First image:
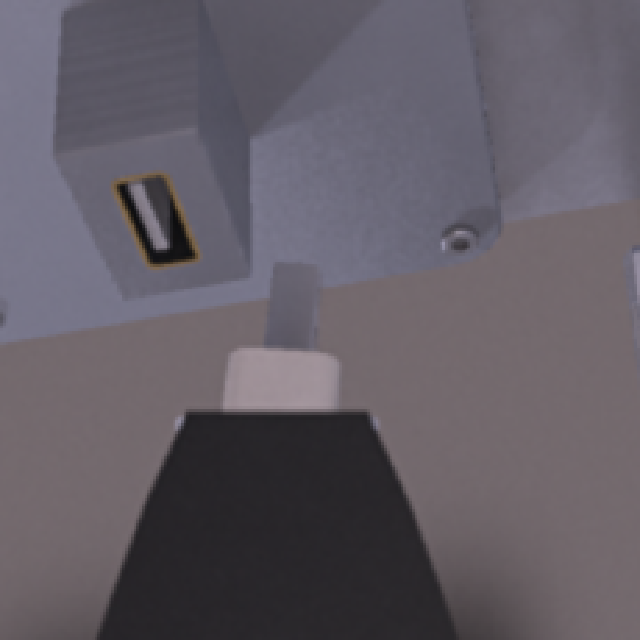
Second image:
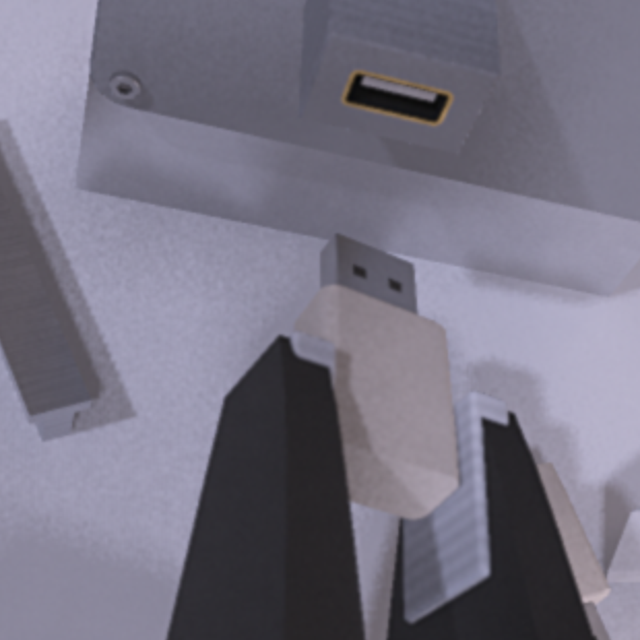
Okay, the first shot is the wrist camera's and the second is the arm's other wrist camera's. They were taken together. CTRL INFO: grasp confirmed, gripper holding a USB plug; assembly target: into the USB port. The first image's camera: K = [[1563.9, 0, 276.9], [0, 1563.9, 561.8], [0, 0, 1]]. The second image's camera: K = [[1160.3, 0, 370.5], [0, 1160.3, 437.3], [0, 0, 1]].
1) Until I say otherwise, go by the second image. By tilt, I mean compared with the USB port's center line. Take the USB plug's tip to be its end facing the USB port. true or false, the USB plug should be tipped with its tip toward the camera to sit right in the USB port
true

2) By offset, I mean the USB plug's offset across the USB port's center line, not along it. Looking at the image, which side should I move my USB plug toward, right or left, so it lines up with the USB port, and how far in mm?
Right, 3.8 mm

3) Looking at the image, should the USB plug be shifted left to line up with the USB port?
No

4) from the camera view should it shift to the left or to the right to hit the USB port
to the right

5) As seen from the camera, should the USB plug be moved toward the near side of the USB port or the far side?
near

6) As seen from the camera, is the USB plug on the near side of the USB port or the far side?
far

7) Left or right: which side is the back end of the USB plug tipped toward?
Right

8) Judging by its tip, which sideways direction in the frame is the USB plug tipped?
Left

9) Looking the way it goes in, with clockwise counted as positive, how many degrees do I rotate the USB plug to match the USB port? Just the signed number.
-13

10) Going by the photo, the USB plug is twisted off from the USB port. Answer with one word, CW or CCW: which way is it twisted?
CW
